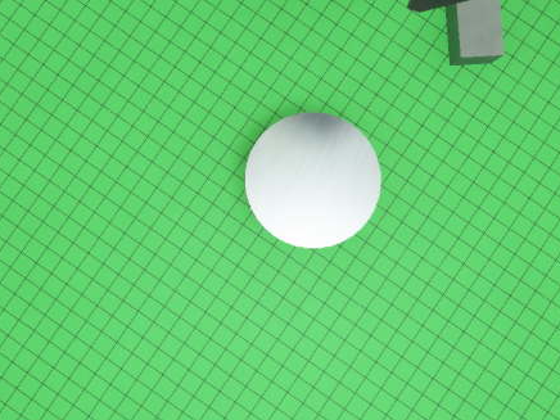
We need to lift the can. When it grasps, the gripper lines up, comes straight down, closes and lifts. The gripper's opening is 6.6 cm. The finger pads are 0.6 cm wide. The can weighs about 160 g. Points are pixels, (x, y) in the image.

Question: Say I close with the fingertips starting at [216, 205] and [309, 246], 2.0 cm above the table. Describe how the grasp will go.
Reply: A finger hits the can on the way in.
